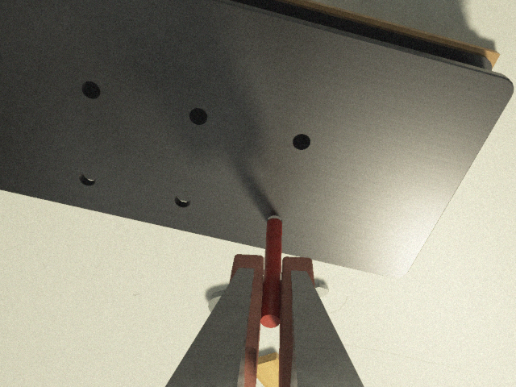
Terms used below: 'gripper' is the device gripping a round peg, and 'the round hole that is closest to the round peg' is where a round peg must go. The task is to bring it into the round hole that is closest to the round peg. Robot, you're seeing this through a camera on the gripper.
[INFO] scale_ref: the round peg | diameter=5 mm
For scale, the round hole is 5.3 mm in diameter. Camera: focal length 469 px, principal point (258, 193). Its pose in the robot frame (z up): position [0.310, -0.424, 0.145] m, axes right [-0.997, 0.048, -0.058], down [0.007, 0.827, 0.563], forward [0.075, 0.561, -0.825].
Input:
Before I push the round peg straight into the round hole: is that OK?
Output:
Yes. It's lined up and straight, so guide it straight in.

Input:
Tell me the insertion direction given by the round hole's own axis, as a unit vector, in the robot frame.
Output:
[0.00, 0.00, -1.00]

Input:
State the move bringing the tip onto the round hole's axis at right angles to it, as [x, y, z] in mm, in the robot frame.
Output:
[0.0, 0.0, 0.0]
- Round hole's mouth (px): (274, 222)
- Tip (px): (274, 224)
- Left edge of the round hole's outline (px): (266, 221)
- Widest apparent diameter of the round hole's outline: 16 px
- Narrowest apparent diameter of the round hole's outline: 13 px
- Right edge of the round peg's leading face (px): (282, 224)
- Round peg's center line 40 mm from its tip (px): (270, 320)
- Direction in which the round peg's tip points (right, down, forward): [0.06, -0.56, 0.82]
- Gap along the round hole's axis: 1.1 mm
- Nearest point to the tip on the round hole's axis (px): (274, 224)
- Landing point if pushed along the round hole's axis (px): (274, 221)
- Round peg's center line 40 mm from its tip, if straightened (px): (269, 320)
